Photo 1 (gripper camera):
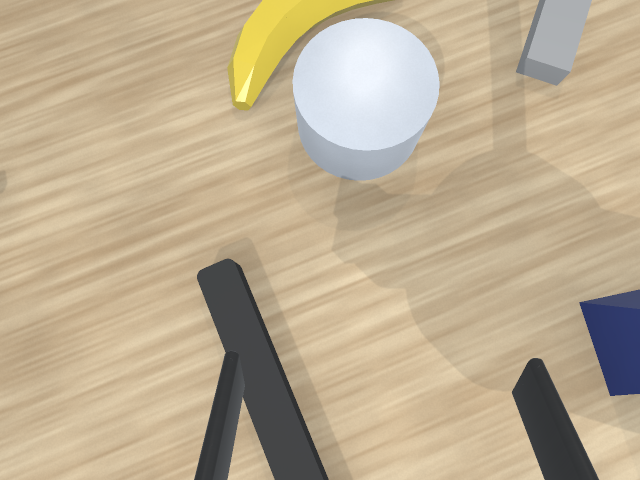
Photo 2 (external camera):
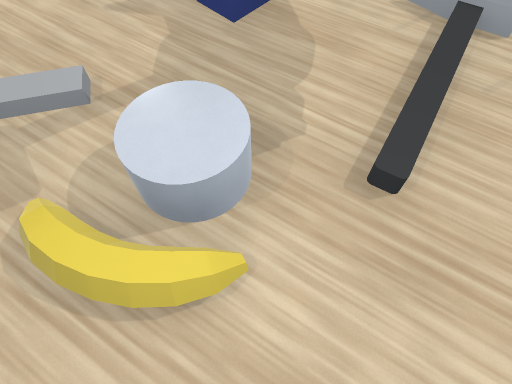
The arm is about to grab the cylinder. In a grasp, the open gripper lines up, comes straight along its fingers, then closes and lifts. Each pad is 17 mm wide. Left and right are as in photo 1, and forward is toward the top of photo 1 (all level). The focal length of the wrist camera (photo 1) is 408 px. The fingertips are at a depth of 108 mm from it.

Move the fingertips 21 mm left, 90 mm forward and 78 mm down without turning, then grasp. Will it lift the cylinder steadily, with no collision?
No
